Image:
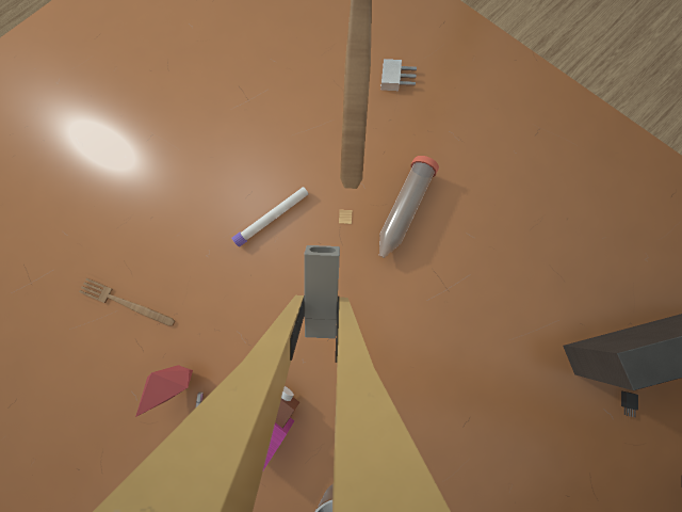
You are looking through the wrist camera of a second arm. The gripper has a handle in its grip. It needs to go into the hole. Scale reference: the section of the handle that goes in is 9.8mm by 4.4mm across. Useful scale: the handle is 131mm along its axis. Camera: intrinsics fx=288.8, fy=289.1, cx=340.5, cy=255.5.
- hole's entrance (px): [322, 249]
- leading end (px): [350, 187]
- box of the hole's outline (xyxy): [309, 246, 335, 252]
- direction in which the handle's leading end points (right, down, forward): [-0.05, 0.93, 0.37]
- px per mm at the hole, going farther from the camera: 0.8
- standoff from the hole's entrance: 30 mm
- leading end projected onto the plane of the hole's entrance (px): [347, 251]

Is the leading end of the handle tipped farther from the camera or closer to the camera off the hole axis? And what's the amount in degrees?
closer, 2°

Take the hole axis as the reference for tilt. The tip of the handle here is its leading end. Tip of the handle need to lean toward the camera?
No
